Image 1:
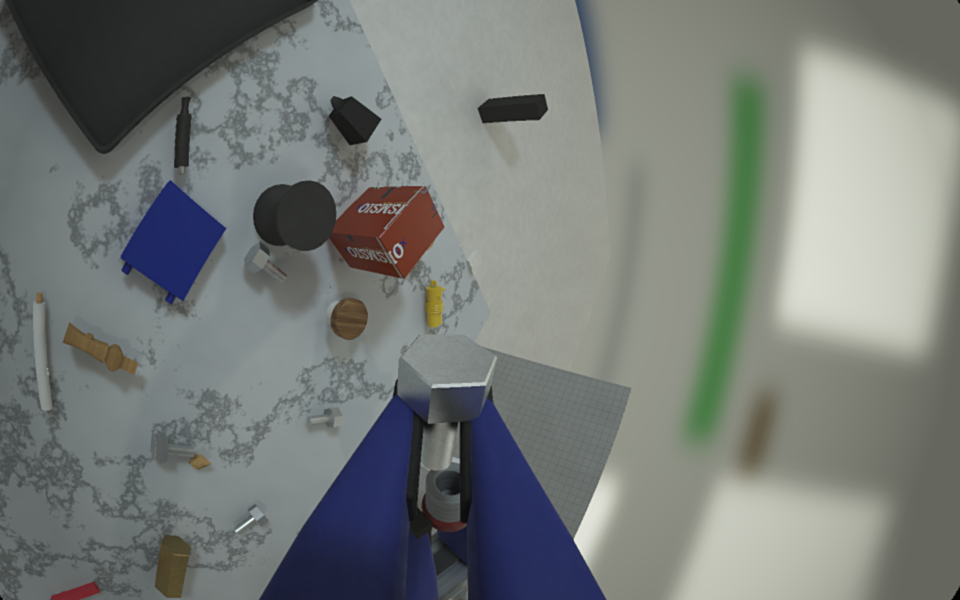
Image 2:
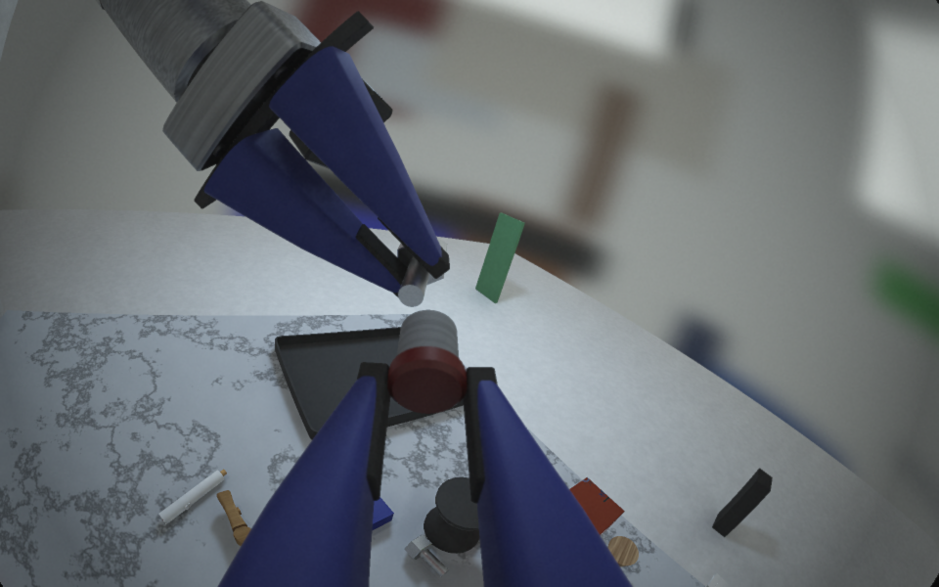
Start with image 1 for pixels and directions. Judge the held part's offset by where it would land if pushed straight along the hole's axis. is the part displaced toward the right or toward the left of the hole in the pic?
toward the left

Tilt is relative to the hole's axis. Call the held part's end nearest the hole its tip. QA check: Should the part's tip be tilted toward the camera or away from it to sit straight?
The tip should be tilted 4.3° away from the camera.

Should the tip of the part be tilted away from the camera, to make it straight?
Yes

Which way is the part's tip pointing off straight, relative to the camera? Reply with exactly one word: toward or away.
toward

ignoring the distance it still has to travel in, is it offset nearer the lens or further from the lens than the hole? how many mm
nearer the lens, 5 mm

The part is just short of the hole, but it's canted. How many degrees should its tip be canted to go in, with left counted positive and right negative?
-2.6°

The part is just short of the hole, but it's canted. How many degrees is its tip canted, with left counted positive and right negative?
+2.6°

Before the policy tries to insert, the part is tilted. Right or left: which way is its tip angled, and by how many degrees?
Left, 2.6 degrees
